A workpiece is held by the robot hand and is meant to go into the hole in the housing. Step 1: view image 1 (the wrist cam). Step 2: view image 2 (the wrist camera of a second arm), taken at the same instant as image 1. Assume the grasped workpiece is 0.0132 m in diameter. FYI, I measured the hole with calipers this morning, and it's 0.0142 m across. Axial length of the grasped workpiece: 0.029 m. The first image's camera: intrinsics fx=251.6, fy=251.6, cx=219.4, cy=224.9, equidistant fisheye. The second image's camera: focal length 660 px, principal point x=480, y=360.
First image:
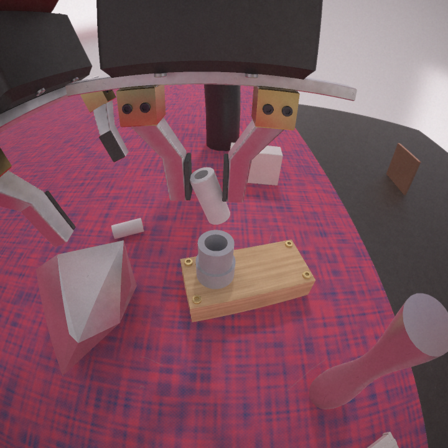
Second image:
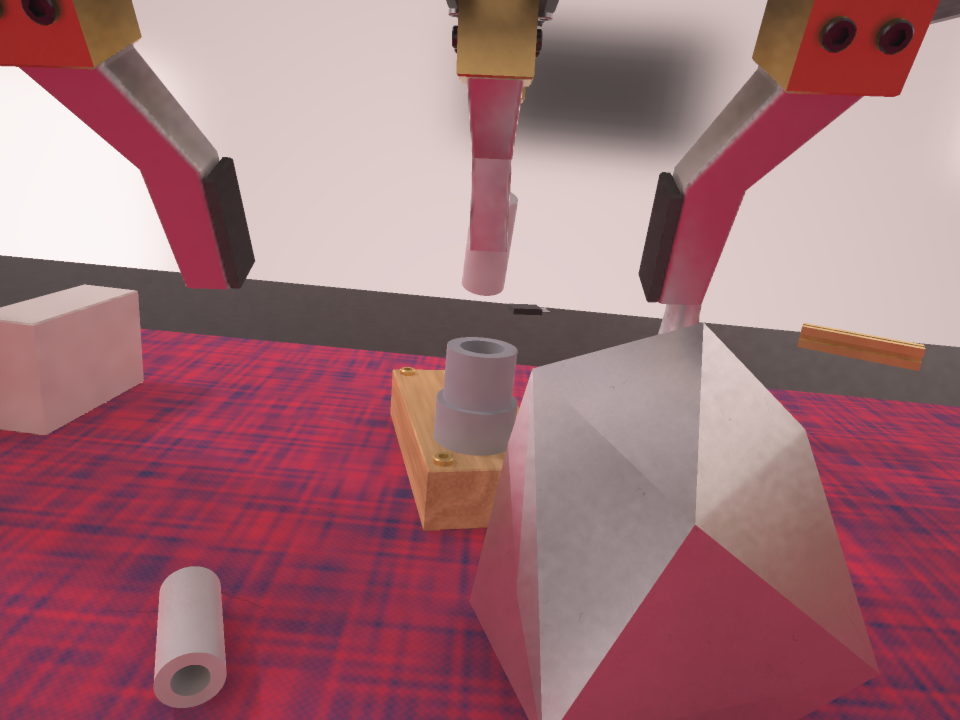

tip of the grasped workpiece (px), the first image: x=219, y=216
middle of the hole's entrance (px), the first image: x=216, y=242
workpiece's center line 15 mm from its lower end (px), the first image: x=210, y=195
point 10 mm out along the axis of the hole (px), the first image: x=216, y=230
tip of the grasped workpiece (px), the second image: x=482, y=284
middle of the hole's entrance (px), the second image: x=482, y=347
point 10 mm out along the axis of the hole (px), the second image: x=485, y=316
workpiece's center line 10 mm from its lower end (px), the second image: x=486, y=255
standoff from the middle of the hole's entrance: 20 mm
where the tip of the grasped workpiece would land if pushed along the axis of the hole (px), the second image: x=477, y=345
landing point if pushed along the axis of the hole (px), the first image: x=218, y=240
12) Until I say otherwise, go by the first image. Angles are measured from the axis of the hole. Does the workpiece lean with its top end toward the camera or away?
toward
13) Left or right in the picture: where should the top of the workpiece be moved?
Right
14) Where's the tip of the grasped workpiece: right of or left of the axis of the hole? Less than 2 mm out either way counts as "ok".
ok
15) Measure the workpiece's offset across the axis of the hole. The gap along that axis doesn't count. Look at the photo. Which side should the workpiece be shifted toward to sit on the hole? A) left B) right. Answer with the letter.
A
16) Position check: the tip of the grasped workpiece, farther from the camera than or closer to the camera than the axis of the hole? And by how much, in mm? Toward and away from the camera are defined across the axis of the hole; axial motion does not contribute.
2 mm farther
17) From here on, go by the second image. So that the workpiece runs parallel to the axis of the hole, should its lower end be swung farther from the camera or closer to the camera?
closer
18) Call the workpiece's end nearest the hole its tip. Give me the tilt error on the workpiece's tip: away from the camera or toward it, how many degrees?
Away from the camera, 19°
